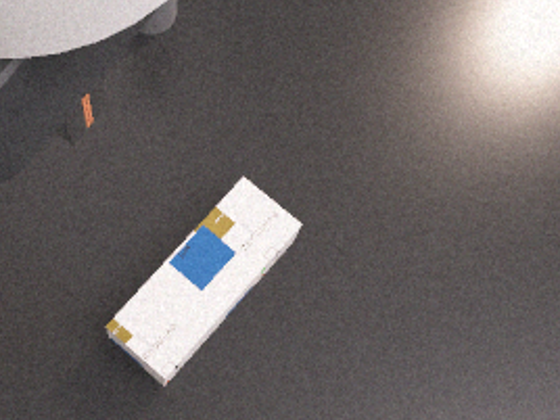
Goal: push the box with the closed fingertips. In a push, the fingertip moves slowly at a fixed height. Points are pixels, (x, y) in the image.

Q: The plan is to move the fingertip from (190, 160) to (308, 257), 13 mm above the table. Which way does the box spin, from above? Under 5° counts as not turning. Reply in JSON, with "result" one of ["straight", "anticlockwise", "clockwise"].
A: {"result": "clockwise"}
